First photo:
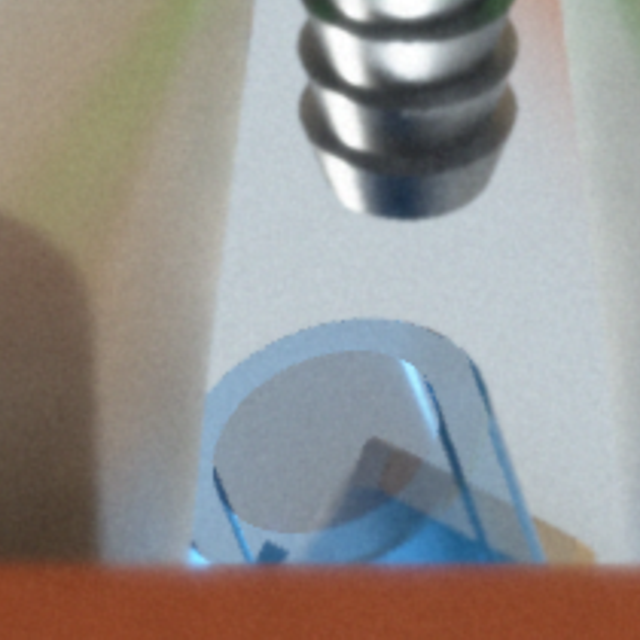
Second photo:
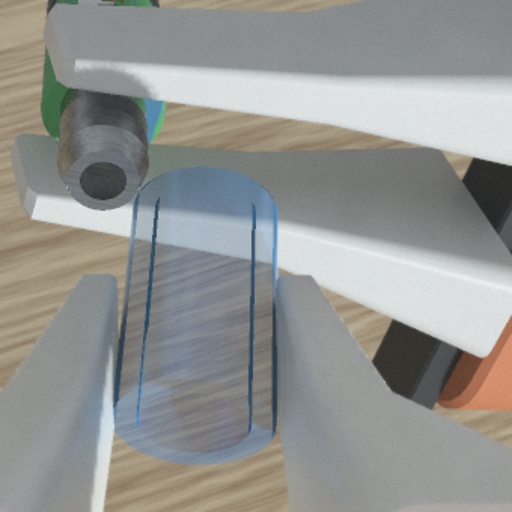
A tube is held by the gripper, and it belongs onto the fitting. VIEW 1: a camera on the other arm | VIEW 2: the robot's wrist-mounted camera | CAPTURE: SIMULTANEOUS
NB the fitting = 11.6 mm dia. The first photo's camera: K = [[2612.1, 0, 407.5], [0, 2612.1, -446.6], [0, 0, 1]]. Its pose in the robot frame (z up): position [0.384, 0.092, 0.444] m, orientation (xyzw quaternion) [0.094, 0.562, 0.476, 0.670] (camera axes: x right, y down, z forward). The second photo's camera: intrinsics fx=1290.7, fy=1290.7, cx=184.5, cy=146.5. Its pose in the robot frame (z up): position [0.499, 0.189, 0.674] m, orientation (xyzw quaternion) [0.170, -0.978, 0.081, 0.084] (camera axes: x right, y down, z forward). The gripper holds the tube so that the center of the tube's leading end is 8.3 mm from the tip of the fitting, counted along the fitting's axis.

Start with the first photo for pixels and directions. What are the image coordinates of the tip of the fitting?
(407, 165)
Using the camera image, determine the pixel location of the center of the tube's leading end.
(325, 438)
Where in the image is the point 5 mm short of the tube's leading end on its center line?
(351, 507)
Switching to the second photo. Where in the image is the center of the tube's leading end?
(205, 212)
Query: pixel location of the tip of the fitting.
(103, 181)
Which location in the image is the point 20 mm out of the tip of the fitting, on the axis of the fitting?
(103, 284)
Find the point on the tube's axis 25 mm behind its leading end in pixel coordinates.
(195, 394)
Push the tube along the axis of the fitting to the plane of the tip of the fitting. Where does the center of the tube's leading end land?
(200, 172)
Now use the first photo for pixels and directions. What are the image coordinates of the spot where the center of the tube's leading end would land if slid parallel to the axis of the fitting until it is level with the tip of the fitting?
(323, 311)
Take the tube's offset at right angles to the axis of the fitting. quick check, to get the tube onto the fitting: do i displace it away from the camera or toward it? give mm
away from the camera, 11.3 mm
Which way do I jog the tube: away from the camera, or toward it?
away
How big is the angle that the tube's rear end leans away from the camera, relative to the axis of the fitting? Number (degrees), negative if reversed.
+1
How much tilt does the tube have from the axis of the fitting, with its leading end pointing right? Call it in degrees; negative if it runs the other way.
-15
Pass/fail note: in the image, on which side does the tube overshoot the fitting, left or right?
Left
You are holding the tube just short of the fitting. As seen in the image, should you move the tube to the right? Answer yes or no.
Yes
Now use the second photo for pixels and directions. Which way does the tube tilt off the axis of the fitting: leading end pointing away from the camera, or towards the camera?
towards
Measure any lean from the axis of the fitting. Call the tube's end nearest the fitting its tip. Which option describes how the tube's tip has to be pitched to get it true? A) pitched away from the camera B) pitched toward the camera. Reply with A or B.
A
